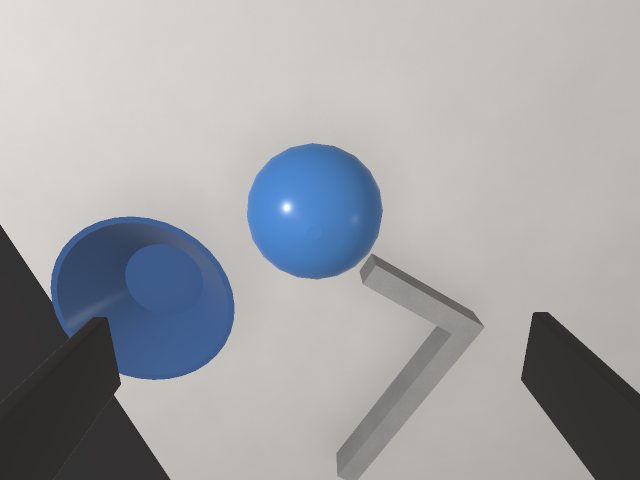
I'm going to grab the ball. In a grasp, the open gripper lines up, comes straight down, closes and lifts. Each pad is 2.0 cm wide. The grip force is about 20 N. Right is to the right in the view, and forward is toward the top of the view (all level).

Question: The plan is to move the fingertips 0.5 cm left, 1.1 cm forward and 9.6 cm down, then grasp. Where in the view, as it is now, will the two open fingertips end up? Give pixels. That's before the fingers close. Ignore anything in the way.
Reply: (198, 213) and (418, 210)

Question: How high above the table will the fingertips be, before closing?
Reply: 6.3 cm

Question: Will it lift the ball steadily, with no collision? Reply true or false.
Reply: false
